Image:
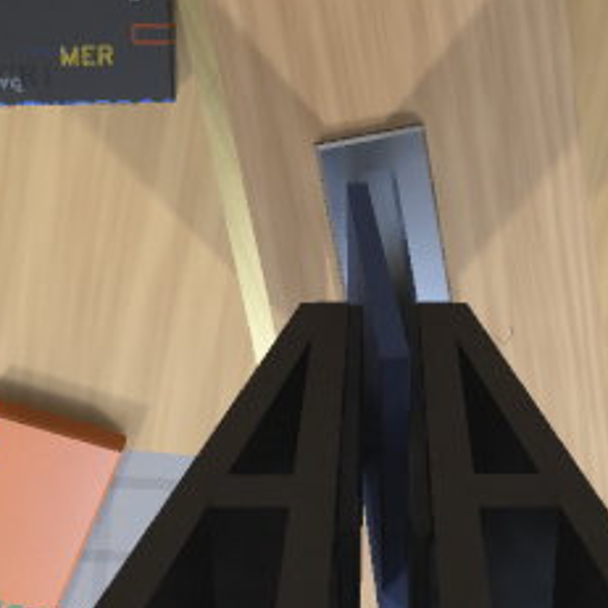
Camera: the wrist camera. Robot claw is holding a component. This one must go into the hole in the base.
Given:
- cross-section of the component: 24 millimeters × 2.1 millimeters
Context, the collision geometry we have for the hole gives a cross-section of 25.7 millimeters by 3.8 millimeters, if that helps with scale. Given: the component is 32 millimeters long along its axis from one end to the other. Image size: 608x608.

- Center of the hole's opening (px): (396, 284)
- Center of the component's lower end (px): (357, 293)
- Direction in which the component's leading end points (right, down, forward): [-0.11, -0.26, 0.96]
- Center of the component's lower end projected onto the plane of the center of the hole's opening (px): (356, 284)
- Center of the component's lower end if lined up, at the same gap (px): (398, 292)
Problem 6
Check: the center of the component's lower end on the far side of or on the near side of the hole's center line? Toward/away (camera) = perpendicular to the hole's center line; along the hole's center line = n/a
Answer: Near side
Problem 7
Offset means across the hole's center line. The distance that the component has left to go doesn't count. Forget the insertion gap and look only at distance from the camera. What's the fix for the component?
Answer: Move it away from the camera.
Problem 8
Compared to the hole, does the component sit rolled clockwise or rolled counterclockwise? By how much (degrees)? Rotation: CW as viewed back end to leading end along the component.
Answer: Clockwise, 8.9 degrees
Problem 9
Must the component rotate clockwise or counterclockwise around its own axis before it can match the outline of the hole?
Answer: Counterclockwise
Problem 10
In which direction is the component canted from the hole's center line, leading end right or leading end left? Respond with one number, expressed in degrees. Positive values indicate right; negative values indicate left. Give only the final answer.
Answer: 0.0
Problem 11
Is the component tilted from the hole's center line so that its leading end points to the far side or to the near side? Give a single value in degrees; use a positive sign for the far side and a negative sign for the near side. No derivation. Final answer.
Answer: 0.0
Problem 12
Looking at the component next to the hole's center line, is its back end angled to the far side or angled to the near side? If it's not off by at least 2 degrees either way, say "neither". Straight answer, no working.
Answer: neither
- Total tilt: 0.0 degrees
